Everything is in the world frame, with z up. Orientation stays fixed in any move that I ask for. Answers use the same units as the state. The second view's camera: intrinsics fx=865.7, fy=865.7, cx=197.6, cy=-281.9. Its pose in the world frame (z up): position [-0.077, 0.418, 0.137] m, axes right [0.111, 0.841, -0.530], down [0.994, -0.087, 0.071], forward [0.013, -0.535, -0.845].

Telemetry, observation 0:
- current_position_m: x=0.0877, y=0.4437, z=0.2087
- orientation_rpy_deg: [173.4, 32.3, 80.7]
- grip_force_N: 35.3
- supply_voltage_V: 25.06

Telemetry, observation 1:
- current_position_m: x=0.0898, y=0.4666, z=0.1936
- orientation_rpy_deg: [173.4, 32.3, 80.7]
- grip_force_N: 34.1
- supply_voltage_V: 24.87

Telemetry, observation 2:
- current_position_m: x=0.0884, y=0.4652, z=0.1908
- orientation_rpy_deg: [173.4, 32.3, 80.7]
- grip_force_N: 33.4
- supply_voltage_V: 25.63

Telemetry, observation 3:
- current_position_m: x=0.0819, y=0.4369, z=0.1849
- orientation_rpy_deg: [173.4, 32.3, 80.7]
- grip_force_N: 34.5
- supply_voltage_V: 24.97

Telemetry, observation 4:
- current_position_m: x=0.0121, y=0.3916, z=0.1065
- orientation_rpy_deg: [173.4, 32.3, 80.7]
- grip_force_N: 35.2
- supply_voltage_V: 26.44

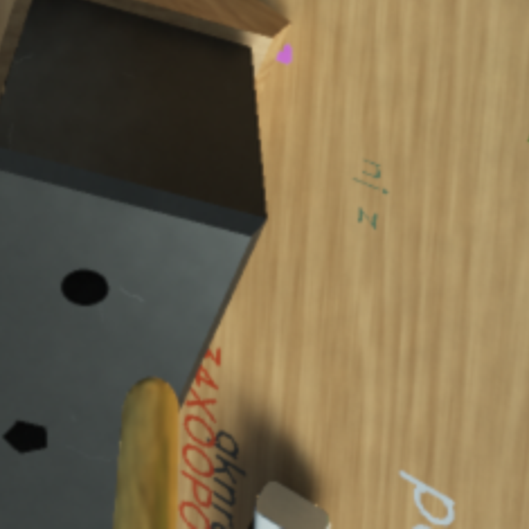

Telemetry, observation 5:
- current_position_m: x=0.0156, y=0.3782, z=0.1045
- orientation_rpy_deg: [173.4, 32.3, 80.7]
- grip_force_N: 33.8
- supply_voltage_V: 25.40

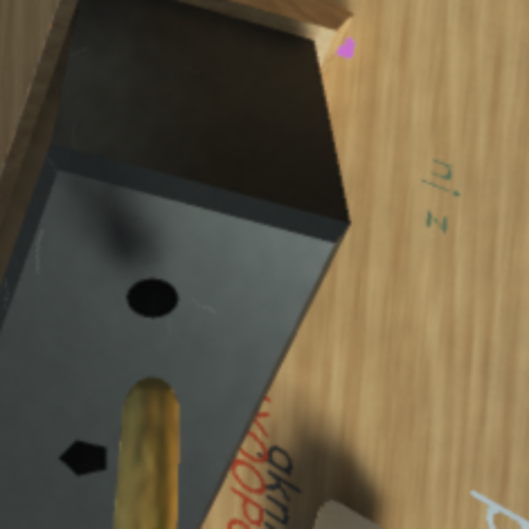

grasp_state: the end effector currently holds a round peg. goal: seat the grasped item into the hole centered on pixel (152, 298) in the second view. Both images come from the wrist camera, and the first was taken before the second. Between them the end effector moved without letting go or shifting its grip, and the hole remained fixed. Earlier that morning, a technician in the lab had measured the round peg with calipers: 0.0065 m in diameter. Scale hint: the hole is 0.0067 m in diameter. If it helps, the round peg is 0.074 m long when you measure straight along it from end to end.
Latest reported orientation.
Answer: [173.4, 32.3, 80.7]

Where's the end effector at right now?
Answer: x=0.0156, y=0.3782, z=0.1045

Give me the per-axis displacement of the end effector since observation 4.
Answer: x=0.0035, y=-0.0134, z=-0.0020

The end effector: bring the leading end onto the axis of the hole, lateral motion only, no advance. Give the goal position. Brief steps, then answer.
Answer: Now at x=0.0156, y=0.3782, z=0.1045
Move by x=-0.0004, y=-0.0003, z=0.0003
x: 0.0156 - 0.0004 = 0.0152
y: 0.3782 - 0.0003 = 0.3779
z: 0.1045 + 0.0003 = 0.1048
Answer: x=0.0152, y=0.3779, z=0.1048

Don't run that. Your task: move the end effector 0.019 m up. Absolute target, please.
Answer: x=0.0156, y=0.3782, z=0.1235
